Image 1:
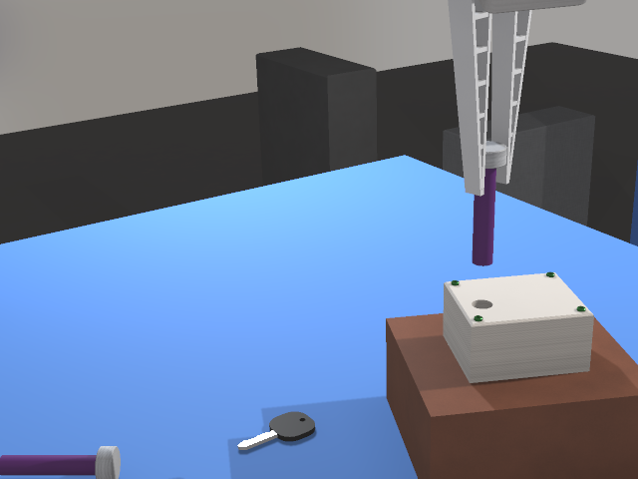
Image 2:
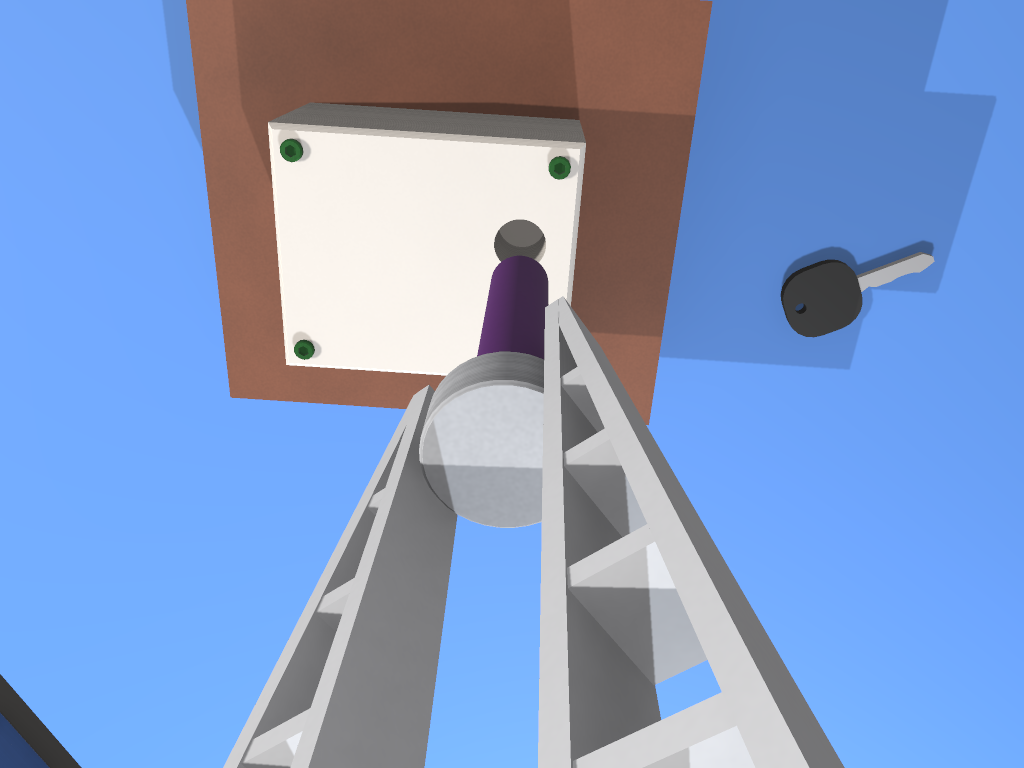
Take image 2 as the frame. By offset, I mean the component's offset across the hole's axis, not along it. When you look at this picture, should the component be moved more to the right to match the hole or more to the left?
left
